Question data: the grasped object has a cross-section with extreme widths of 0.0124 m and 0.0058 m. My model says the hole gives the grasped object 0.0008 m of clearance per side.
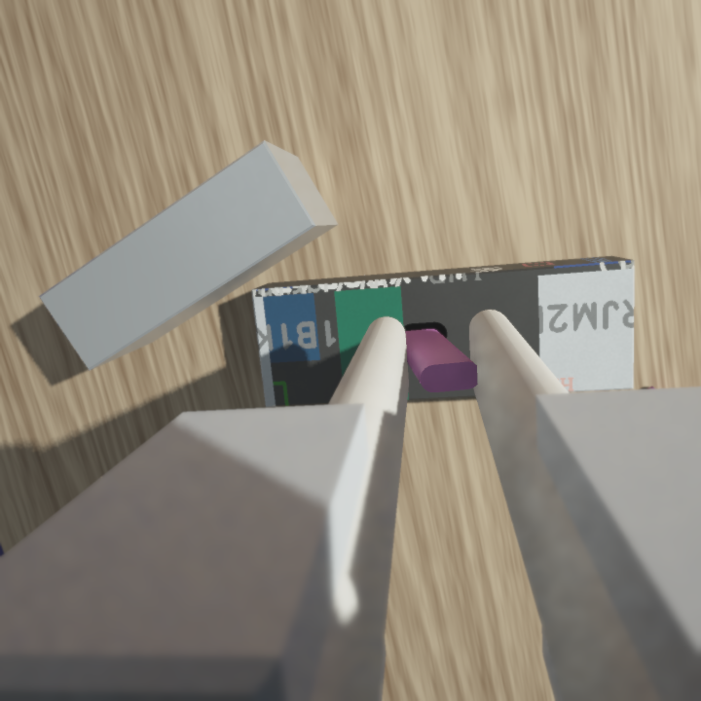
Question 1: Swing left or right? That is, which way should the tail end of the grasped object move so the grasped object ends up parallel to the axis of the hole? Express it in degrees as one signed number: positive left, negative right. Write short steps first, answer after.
Leading end at (418, 340)
30 mm back along its center line: (439, 364)
If it were straight, that would be at (417, 366)
The difference has a component of 21.9 px right
At about 4.55 px/mm, that's 21.9 / 4.55 = 4.8 mm
Its tail end leans asin(4.8 / 30) = 9° that way, so its leading end points left
=> 9
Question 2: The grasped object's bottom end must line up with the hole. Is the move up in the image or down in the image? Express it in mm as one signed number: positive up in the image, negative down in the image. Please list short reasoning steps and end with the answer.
Leading end at (418, 340), hole at (423, 334)
Gap along the axis ≈ 14.4 mm
Pushed straight in, it lands at (419, 331)
Its miss has a component of 3.8 px up in the image
Scale that way ≈ 3.35 px/mm
Offset = 3.8 / 3.35 = 1.1 mm
=> -1.1
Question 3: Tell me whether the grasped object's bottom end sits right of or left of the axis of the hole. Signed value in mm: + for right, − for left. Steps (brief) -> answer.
Leading end at (418, 340), hole at (423, 334)
Gap along the axis ≈ 14.4 mm
Pushed straight in, it lands at (419, 331)
Its miss has a component of 4.3 px left
Scale that way ≈ 3.43 px/mm
Offset = 4.3 / 3.43 = 1.3 mm
=> -1.3
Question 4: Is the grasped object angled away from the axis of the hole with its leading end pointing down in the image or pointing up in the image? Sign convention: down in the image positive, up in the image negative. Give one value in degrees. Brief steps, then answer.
Leading end at (418, 340)
30 mm back along its center line: (439, 364)
If it were straight, that would be at (417, 366)
The difference has a component of 2.8 px up in the image
At about 4.39 px/mm, that's 2.8 / 4.39 = 0.6 mm
Its tail end leans asin(0.6 / 30) = 1° that way, so its leading end points down in the image
=> 1
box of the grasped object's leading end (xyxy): [396, 329, 441, 352]
